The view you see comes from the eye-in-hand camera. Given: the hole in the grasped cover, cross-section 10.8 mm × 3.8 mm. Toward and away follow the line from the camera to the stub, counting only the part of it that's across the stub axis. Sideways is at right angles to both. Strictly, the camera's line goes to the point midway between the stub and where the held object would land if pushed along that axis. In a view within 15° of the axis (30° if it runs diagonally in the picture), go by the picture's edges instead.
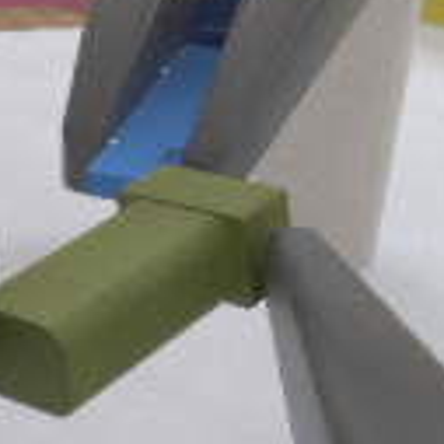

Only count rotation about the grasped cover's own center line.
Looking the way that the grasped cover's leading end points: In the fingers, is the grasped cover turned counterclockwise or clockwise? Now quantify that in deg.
10.5 deg counterclockwise
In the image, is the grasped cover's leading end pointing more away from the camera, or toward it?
away
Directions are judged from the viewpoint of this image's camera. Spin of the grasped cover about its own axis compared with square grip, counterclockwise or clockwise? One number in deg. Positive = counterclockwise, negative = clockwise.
10.5
